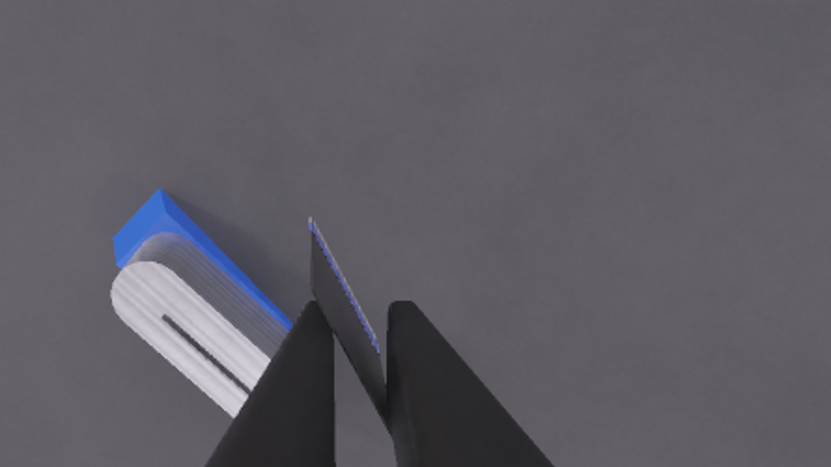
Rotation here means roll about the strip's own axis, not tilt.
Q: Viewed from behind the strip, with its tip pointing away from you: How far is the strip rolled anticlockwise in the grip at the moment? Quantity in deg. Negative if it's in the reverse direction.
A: 27
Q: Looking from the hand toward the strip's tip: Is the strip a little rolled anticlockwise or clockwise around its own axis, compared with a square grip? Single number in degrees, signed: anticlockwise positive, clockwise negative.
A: 27
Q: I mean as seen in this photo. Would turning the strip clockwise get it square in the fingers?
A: Yes
